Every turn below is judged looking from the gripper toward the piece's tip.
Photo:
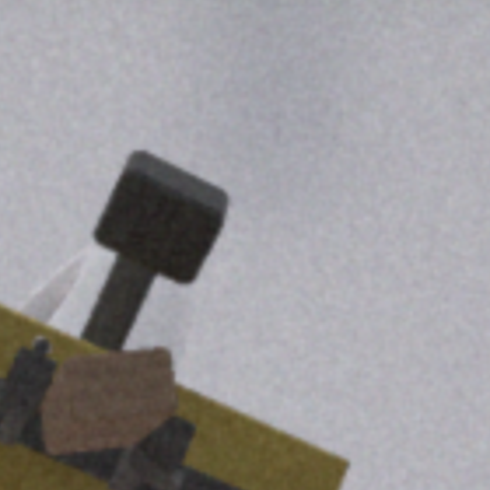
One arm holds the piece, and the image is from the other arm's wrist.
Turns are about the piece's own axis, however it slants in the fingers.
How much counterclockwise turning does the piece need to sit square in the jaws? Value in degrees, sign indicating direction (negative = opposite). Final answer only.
31
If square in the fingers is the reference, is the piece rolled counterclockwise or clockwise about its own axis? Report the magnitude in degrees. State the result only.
clockwise, 31 degrees
